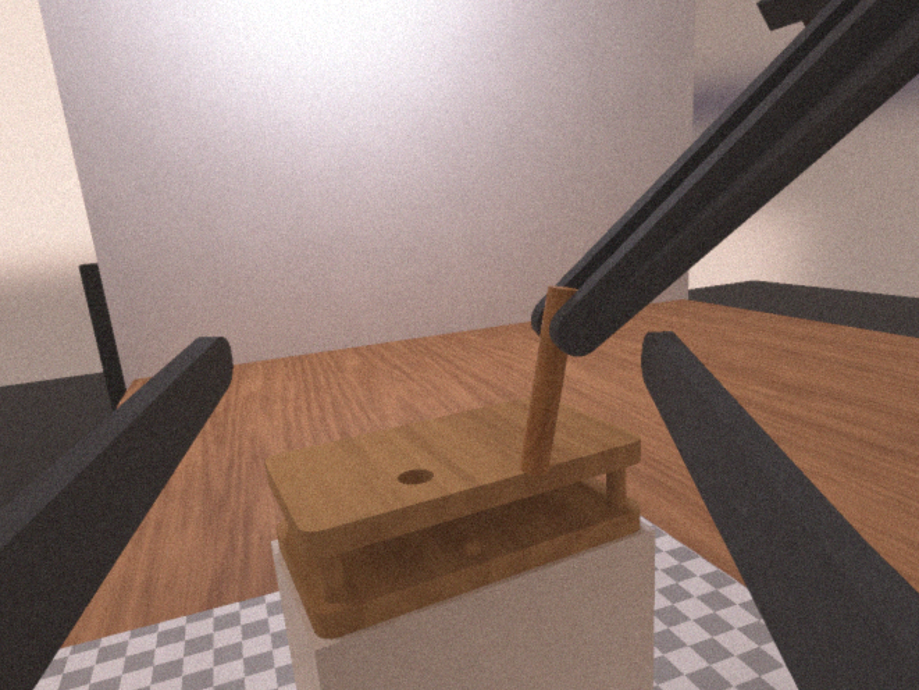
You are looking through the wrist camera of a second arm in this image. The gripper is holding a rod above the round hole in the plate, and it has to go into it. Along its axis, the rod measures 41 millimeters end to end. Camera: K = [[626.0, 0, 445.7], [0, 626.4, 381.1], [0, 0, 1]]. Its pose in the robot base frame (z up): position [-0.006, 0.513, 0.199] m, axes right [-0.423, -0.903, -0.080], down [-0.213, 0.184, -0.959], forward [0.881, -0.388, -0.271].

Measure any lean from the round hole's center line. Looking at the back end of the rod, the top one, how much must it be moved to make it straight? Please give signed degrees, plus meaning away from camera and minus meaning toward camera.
-2°

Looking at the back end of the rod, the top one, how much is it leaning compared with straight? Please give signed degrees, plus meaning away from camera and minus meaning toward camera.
+2°

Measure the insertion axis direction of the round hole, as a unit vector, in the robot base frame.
[0.00, 0.00, -1.00]

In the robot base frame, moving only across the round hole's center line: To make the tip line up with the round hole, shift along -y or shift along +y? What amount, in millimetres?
23.3 mm +y

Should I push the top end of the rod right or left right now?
Left

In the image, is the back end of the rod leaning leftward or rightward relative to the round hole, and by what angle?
Rightward, 11°

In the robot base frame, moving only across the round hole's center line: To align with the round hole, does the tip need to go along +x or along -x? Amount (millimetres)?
13.8 mm +x

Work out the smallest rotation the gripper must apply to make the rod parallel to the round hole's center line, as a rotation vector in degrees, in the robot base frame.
[-11, 3, 0]

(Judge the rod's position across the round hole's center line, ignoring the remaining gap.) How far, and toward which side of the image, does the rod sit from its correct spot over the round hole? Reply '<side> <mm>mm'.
right 27.0mm

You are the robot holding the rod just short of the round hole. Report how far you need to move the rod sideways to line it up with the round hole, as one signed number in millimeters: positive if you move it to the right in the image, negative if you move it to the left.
-27.0 mm

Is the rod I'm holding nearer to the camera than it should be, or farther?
It's nearer than it should be.

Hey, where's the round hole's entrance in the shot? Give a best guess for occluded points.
(415, 476)

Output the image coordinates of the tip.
(533, 469)

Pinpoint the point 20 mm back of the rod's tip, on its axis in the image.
(547, 384)

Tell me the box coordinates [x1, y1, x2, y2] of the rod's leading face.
[519, 464, 548, 475]

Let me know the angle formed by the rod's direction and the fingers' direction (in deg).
41

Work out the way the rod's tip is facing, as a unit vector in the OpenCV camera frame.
[-0.12, 0.96, 0.24]

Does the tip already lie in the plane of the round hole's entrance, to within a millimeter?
Yes

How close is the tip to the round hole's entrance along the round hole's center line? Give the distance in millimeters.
0.8 mm

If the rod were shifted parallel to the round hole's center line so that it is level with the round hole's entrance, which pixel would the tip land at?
(534, 472)

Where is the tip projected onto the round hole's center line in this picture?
(415, 473)

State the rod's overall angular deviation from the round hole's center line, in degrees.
11
